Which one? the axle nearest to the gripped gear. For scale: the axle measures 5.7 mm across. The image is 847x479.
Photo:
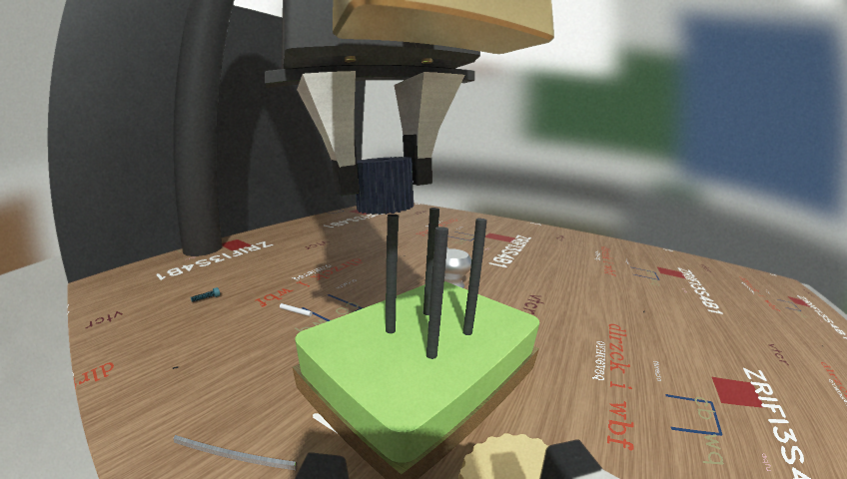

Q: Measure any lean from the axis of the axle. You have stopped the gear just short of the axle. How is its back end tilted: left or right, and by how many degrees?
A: Left, 6°
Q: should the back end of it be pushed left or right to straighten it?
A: right
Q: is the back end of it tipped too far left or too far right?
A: left
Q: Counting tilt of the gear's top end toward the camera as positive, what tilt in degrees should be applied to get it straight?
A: -2°
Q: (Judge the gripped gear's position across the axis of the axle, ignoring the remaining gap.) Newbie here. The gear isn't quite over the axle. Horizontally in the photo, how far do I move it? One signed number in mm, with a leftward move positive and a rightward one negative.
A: -4 mm
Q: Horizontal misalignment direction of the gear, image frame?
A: left
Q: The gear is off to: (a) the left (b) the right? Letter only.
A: a
